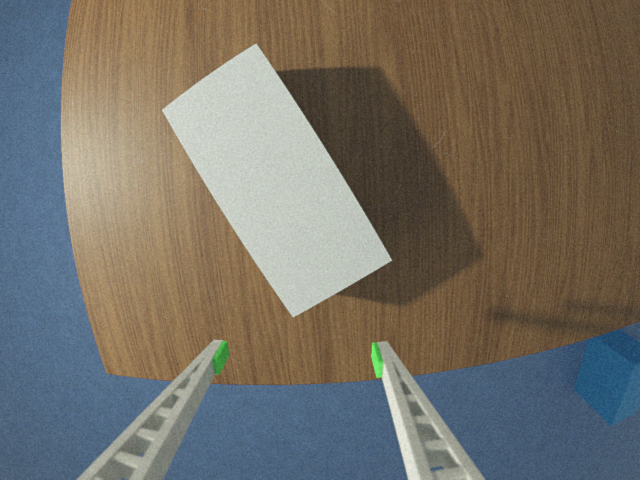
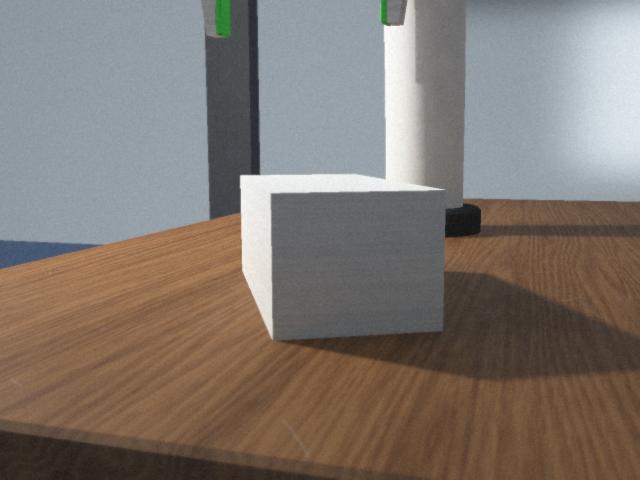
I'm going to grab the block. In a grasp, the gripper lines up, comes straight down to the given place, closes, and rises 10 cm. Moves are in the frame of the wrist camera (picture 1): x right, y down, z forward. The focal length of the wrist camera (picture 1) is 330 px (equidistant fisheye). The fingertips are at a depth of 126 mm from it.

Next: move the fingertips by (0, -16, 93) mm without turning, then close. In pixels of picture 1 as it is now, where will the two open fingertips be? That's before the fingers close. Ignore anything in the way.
(264, 282) and (350, 282)

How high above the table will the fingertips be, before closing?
14 mm

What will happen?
It slips out as the fingers close.

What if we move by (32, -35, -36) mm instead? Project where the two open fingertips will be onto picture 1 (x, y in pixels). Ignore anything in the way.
(301, 273) and (495, 269)

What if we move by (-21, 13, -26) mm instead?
(159, 397) and (319, 410)

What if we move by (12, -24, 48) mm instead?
(273, 278) and (381, 277)

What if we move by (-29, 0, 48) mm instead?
(201, 318) and (303, 321)

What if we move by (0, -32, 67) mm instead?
(257, 260) and (355, 260)

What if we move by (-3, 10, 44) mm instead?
(245, 339) and (353, 341)

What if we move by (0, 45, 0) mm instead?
(238, 438) and (368, 440)
